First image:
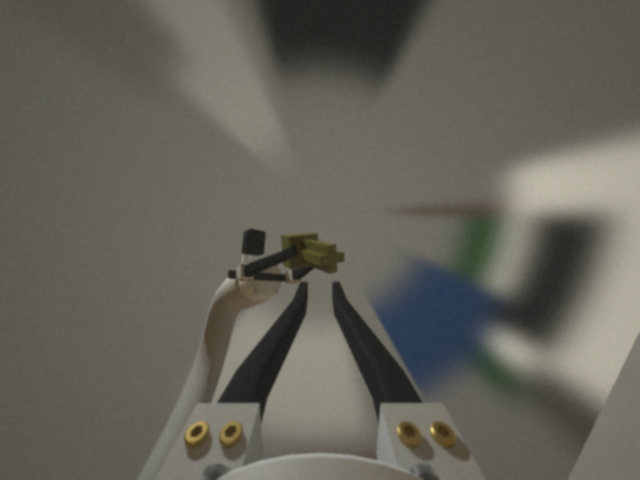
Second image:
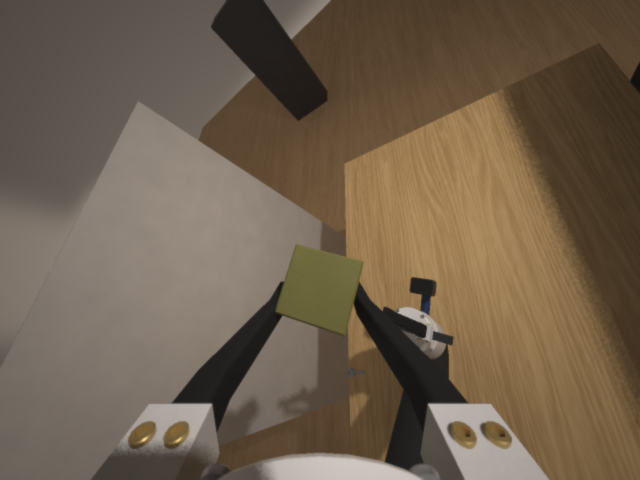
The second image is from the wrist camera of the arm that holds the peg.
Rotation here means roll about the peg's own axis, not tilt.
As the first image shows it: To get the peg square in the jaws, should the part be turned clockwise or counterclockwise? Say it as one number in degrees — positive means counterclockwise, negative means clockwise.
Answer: -16
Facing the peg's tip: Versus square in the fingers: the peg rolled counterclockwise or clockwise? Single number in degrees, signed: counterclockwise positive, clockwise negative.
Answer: +16
